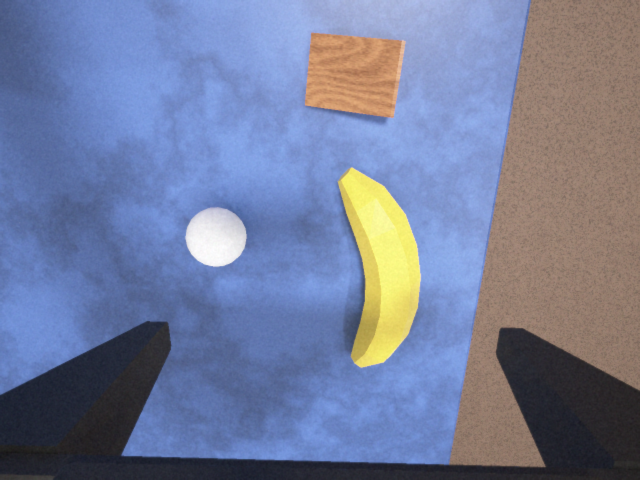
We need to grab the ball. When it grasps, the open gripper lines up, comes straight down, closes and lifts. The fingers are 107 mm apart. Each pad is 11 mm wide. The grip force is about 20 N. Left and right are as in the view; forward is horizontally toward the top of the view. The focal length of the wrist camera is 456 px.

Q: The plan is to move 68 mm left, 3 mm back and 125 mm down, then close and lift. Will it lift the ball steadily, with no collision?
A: No

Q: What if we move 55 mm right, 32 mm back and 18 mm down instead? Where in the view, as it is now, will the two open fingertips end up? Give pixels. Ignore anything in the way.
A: [335, 383] and [616, 389]

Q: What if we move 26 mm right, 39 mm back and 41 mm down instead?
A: [270, 360] and [515, 365]

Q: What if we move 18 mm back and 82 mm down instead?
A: [229, 277] and [439, 280]
